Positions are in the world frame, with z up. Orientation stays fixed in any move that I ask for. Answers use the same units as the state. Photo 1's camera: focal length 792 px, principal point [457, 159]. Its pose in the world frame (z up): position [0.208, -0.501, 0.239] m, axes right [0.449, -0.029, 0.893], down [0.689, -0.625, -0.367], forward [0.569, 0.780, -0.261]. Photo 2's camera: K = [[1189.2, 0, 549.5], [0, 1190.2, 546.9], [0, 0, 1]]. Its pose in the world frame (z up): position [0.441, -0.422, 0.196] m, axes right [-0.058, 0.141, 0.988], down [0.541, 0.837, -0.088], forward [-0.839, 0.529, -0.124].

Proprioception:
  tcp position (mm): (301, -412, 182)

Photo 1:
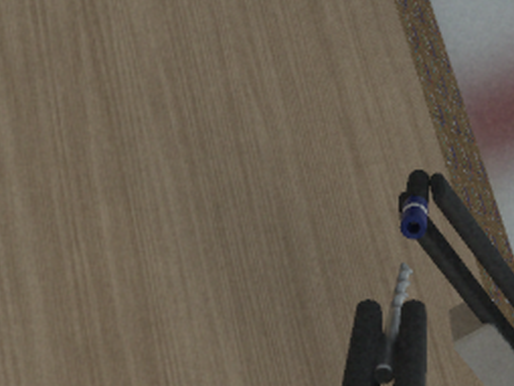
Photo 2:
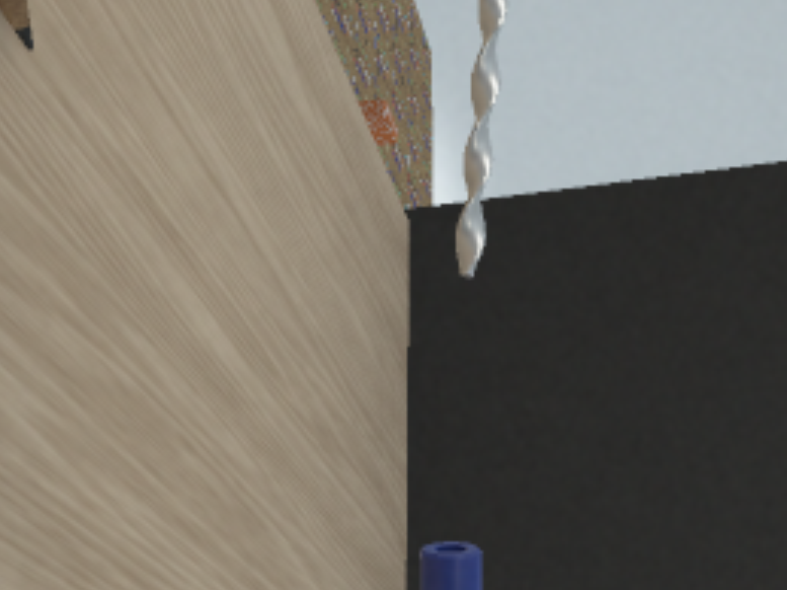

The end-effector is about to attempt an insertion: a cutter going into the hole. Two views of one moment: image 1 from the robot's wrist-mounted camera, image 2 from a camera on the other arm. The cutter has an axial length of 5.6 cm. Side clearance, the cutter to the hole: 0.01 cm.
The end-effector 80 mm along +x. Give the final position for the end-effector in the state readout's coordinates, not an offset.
(381, -412, 182)
